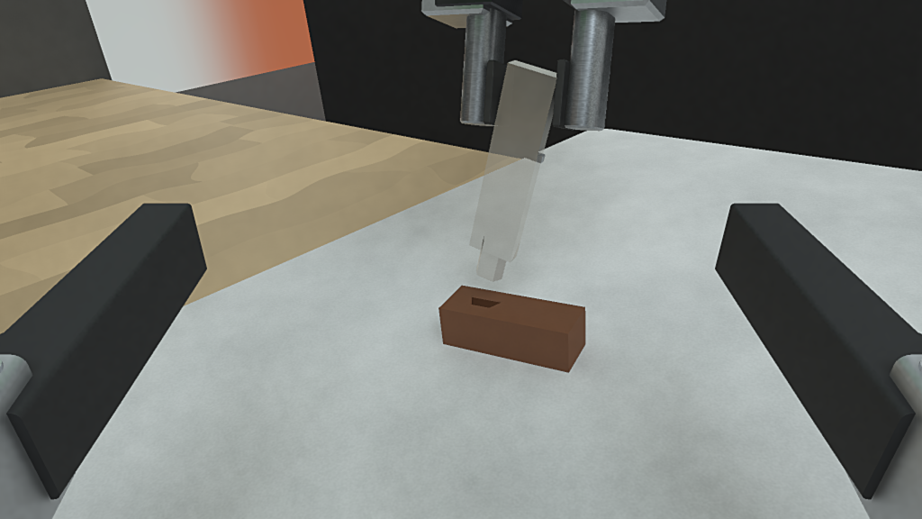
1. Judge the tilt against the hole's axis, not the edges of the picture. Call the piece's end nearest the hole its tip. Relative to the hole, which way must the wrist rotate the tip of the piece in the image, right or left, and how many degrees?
Right, 15.2 degrees

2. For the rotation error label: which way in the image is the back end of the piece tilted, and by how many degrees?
Right, 15.2°

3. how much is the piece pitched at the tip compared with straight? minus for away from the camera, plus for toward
-5.1°

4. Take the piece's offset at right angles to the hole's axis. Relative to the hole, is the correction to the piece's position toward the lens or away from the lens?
Away from the lens

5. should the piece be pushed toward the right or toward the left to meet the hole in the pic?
toward the left
